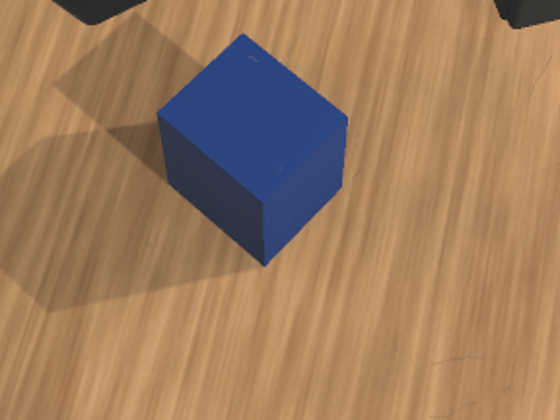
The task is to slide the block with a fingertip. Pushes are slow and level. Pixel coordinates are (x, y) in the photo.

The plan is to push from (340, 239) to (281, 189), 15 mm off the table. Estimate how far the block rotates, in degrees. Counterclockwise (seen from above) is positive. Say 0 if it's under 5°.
0
